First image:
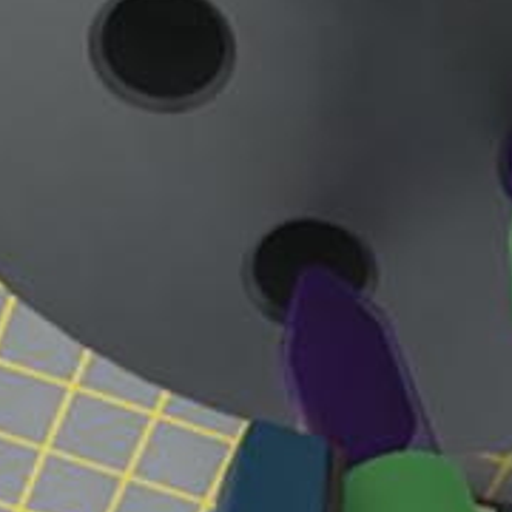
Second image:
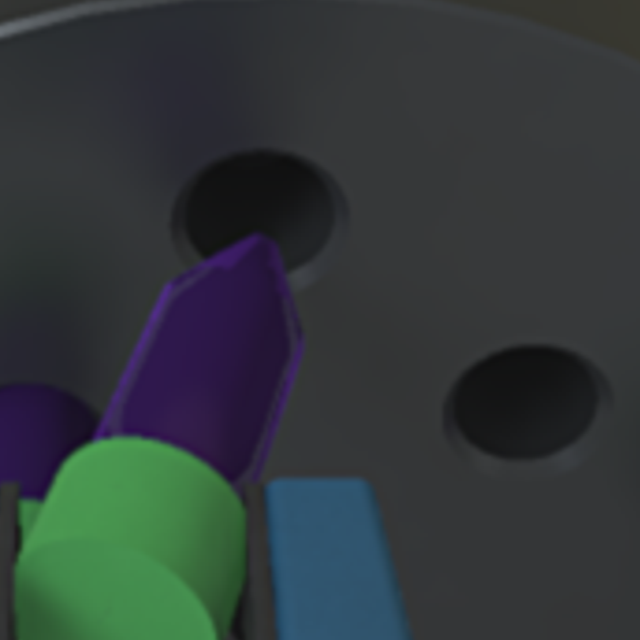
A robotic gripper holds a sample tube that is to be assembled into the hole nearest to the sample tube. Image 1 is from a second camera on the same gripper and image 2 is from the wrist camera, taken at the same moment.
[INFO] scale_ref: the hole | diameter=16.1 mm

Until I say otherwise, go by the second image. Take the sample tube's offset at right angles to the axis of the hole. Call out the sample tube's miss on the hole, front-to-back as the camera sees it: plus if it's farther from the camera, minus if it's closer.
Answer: +1.7 mm
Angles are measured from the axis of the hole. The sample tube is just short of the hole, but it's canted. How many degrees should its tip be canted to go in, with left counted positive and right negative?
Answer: +17.3°
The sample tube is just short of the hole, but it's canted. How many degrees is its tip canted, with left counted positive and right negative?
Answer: -17.3°
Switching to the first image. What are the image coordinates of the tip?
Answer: (312, 274)
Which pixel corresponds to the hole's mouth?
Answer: (309, 274)
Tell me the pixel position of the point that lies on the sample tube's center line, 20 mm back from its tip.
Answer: (348, 381)
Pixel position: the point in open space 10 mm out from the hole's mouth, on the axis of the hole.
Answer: (304, 320)
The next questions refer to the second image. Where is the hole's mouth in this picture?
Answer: (260, 224)
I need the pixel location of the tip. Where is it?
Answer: (261, 249)
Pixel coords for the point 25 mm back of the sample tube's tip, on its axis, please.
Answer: (197, 407)
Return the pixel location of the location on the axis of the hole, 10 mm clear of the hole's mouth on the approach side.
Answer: (266, 283)
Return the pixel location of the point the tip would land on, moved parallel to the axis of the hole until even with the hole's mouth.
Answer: (260, 238)
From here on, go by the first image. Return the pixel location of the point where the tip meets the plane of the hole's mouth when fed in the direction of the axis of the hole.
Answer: (313, 265)
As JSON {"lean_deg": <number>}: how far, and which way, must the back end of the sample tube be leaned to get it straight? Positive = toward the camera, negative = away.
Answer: {"lean_deg": 4.3}
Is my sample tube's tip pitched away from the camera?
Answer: No.
